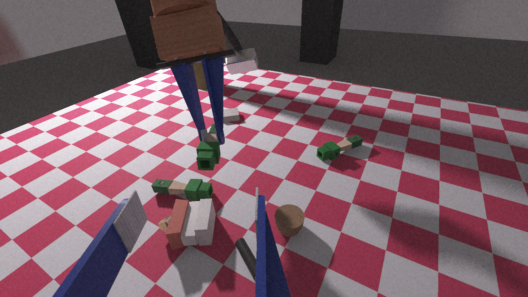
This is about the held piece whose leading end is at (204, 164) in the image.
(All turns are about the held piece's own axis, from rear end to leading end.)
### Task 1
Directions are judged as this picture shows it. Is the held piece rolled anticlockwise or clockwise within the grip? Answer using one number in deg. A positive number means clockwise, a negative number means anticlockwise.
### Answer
11
